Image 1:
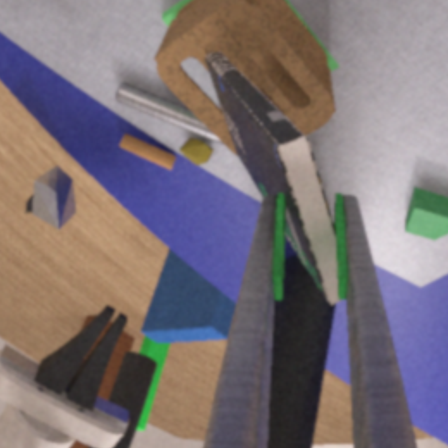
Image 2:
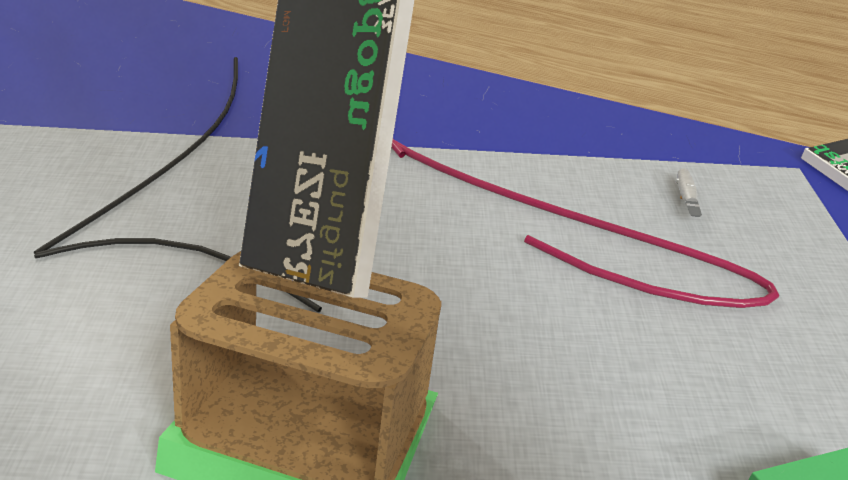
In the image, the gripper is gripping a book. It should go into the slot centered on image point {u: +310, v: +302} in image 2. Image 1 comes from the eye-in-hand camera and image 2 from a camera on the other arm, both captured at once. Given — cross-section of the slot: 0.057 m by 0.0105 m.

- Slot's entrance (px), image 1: (246, 84)
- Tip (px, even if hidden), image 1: (229, 105)
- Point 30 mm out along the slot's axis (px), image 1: (241, 120)
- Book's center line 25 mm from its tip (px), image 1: (240, 120)
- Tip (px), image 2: (298, 280)
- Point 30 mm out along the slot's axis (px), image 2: (314, 227)
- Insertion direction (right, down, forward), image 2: [-0.11, 0.87, 0.47]
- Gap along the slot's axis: 13 mm
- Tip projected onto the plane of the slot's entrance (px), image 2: (297, 312)
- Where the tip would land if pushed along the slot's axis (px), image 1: (231, 90)

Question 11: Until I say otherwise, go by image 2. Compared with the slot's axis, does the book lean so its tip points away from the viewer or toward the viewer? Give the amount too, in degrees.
24 deg toward

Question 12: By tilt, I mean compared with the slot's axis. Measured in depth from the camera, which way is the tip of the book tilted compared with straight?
Toward the camera

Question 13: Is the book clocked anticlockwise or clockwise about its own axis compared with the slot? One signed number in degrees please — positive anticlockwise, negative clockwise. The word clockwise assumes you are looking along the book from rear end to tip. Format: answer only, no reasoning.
-23

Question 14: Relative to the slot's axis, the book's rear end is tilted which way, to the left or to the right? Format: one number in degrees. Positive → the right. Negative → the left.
6

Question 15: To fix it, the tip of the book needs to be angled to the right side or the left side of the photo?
It needs to be angled to the right side.

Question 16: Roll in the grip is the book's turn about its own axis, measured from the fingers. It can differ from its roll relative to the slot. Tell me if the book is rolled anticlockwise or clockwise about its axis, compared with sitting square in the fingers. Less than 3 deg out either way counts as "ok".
Anticlockwise

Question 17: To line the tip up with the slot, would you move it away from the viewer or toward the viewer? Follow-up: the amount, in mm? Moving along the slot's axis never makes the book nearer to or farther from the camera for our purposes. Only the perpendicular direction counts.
7 mm away

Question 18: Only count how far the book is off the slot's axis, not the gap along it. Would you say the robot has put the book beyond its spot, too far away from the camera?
No

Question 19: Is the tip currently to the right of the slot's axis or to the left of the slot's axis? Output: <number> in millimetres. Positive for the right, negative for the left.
-4

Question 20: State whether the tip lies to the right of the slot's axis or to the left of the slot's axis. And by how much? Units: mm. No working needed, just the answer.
4 mm left

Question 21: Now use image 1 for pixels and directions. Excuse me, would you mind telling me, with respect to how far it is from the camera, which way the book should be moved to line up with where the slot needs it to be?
Nearer the camera
